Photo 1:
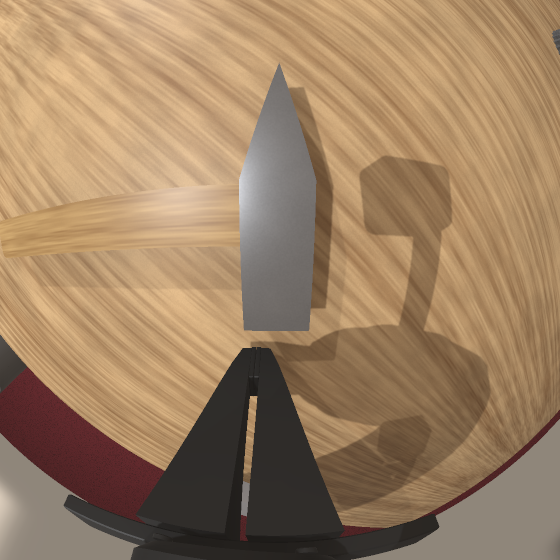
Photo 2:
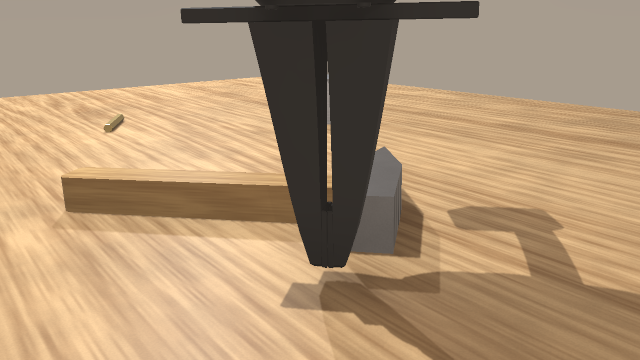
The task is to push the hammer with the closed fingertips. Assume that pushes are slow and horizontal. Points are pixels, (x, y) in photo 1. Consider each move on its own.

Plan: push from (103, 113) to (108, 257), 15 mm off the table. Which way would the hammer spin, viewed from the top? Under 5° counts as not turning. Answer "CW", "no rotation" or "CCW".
CCW

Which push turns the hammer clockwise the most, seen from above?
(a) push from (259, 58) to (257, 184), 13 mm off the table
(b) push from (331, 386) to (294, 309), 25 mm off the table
(a)

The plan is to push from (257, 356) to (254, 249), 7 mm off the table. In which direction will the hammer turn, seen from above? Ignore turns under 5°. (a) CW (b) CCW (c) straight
c

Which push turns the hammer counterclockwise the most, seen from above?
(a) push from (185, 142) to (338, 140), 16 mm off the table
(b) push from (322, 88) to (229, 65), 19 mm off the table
(b)

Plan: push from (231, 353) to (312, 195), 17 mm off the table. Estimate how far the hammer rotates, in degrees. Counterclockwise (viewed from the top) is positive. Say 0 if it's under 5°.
37

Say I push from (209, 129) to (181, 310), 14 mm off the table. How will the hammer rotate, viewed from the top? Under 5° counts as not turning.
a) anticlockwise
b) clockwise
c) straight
a

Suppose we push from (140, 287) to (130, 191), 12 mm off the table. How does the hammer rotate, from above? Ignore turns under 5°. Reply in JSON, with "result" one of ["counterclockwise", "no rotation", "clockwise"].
{"result": "clockwise"}

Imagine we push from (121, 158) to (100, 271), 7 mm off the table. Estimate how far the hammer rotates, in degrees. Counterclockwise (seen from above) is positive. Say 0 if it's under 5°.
29

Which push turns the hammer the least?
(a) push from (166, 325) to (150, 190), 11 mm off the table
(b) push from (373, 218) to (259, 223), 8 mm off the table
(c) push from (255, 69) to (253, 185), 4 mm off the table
(b)
